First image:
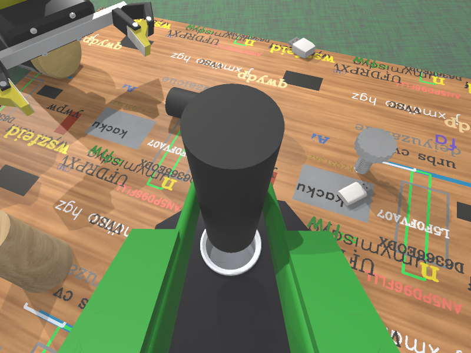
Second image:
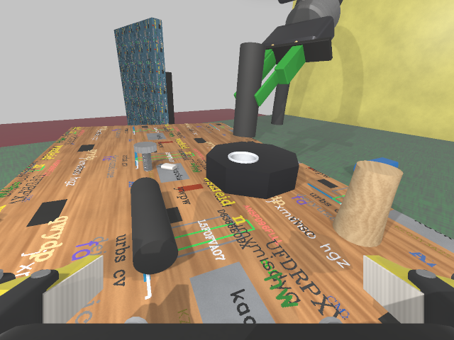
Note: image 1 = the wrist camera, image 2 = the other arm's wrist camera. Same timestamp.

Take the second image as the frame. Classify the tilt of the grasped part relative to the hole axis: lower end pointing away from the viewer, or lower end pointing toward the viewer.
Toward

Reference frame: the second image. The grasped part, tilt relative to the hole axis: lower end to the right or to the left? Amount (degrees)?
Left, 1.3 degrees

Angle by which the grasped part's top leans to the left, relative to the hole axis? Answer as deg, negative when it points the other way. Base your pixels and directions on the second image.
-1.3
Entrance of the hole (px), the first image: [230, 243]
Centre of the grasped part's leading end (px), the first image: [231, 227]
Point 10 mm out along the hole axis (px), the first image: [229, 237]
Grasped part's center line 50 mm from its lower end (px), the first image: [231, 192]
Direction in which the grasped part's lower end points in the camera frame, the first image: [0.00, 0.45, 0.89]
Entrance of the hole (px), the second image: [243, 156]
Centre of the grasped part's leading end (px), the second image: [244, 135]
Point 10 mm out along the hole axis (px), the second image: [243, 148]
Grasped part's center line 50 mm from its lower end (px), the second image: [248, 92]
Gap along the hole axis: 26.6 mm
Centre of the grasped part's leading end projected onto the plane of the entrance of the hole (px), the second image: [242, 155]
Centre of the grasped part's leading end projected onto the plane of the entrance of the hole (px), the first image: [232, 243]
